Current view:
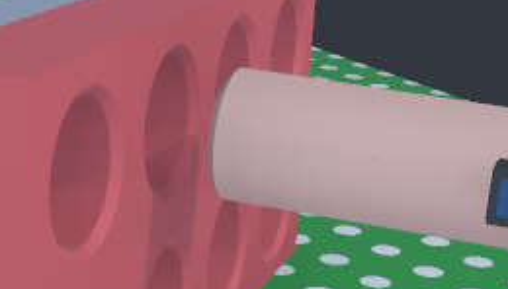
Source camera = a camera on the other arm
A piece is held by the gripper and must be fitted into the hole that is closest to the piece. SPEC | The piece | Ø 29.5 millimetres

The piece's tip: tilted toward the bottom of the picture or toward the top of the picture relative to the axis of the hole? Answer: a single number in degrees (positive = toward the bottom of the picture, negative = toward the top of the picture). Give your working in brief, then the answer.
Tip at [226, 133]
50 mm back along its center line: [442, 168]
If it were straight, that would be at [443, 164]
The difference has a component of 3.4 px toward the bottom of the picture
At about 4.69 px/mm, that's 3.4 / 4.69 = 0.7 mm
Its back end leans asin(0.7 / 50) = 1° that way, so its tip points toward the top of the picture
Final answer: -1
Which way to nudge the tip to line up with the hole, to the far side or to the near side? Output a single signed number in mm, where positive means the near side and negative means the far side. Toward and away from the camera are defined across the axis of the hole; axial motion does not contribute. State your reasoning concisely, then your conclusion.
Tip at [226, 133], hole at [173, 123]
Gap along the axis ≈ 10.9 mm
Pushed straight in, it lands at [182, 126]
Its miss has a component of 9.4 px to the far side
Scale that way ≈ 1.51 px/mm
Offset = 9.4 / 1.51 = 6.2 mm
Final answer: 6.2
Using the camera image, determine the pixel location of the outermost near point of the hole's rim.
[148, 119]
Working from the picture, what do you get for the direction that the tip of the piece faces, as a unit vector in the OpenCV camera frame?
[-0.95, -0.21, 0.22]
